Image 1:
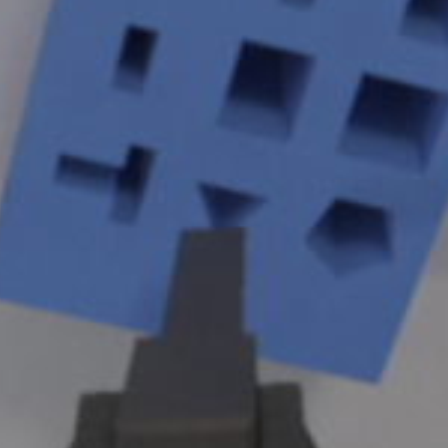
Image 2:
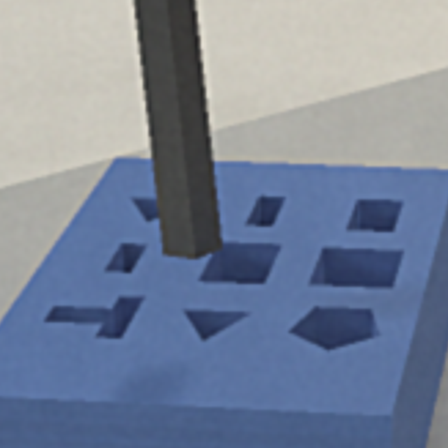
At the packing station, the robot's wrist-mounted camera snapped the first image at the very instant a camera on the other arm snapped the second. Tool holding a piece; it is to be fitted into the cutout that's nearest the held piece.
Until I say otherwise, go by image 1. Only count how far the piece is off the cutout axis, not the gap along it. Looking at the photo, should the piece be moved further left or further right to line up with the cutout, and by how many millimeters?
Further right, 2.4 mm
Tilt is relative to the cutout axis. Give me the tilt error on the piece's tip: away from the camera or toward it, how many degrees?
Away from the camera, 18°
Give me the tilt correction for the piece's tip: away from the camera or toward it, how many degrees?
Toward the camera, 18°
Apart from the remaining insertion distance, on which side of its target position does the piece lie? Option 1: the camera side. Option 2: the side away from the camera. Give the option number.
1
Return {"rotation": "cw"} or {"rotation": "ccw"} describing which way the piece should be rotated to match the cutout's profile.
{"rotation": "cw"}
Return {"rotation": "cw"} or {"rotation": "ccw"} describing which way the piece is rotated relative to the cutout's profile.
{"rotation": "ccw"}
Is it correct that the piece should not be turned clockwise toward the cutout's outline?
No
